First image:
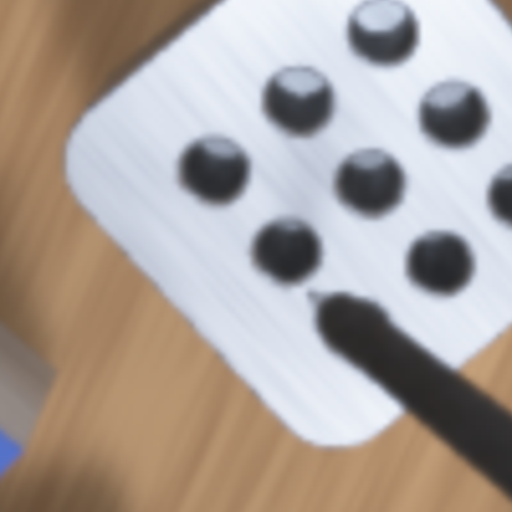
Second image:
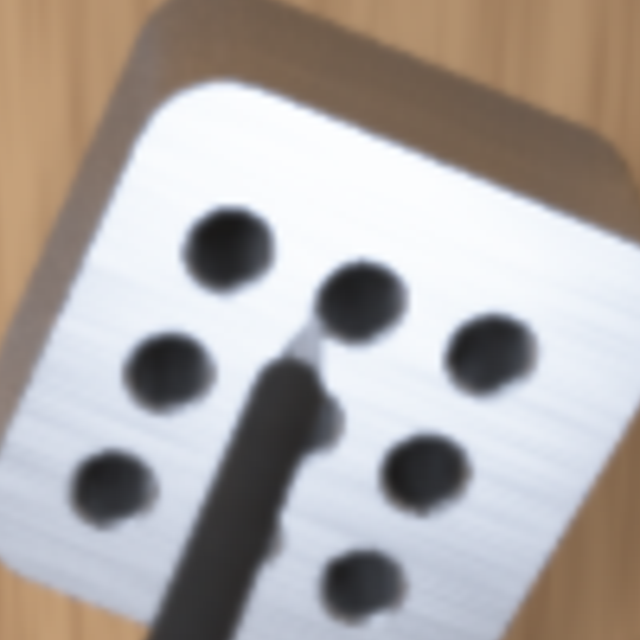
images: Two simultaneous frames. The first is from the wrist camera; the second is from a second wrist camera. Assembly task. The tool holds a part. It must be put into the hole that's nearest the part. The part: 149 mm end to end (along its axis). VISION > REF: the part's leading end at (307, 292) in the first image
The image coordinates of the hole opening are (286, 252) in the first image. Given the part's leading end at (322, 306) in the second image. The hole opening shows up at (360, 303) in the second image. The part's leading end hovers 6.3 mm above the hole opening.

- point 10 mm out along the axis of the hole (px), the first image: (285, 270)
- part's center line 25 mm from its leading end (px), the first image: (362, 336)
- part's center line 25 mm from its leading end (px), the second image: (268, 441)
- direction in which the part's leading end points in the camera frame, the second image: [0.32, -0.63, 0.71]
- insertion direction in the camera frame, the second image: [0.09, -0.53, 0.84]
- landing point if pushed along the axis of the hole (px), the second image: (319, 282)
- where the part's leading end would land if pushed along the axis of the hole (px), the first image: (308, 281)

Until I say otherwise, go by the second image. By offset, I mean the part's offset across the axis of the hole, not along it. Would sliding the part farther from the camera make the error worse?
No

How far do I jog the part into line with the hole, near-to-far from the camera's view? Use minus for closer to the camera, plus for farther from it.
+3.1 mm

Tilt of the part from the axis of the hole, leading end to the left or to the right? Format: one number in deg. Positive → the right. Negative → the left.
+15

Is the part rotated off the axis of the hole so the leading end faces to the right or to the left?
right

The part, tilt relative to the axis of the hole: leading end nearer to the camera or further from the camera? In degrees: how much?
5 degrees nearer

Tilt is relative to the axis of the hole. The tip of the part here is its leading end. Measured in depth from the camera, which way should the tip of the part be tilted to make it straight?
Away from the camera
